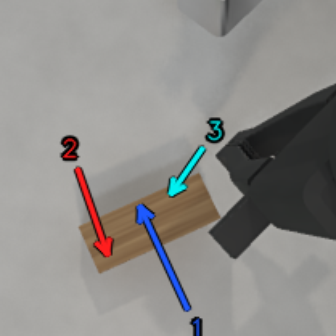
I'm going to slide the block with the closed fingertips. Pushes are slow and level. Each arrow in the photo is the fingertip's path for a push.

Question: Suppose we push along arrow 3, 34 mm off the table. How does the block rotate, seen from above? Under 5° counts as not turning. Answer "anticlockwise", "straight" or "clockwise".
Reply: clockwise
